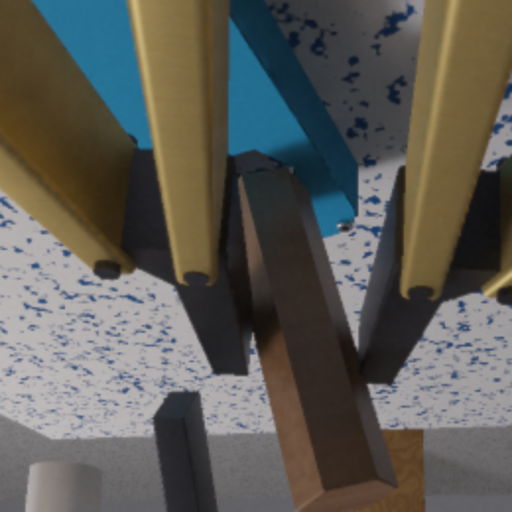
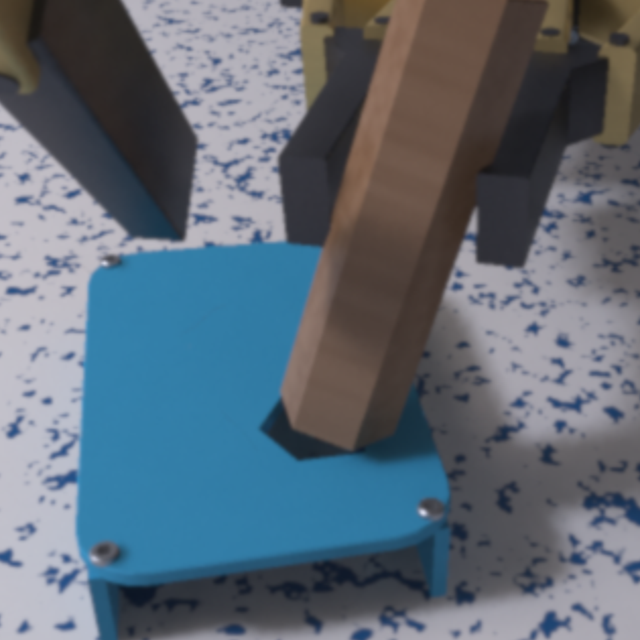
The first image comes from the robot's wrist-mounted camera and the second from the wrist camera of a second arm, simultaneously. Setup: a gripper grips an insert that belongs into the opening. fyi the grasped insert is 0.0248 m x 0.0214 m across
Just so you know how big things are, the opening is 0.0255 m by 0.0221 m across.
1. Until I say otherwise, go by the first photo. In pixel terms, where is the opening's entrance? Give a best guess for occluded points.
(252, 180)
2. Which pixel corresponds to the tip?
(265, 197)
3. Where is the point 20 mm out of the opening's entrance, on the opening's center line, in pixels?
(250, 244)
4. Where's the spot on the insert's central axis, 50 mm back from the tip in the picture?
(306, 348)
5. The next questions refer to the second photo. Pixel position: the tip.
(336, 414)
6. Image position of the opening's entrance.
(322, 421)
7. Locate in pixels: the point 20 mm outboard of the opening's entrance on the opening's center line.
(320, 342)
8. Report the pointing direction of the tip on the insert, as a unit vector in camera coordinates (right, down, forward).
[-0.32, 0.83, 0.46]
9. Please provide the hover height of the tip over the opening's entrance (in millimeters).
4 mm
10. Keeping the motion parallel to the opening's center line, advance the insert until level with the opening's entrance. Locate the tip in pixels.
(336, 430)
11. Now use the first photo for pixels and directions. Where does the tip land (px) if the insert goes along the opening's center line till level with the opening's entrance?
(265, 185)
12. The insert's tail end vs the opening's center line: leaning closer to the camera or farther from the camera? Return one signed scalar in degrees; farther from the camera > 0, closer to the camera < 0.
-9
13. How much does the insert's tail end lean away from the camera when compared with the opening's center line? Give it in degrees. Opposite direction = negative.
-9
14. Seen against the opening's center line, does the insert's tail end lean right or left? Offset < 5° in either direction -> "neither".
right
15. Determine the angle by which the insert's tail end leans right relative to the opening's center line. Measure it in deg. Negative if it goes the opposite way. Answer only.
+14
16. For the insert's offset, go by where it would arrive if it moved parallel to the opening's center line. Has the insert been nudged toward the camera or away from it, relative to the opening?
Away from it
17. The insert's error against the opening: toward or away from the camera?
Away
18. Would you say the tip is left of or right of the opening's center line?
right
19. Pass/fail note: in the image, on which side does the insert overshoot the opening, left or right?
Right
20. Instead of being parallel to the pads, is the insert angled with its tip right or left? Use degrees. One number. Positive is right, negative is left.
-17
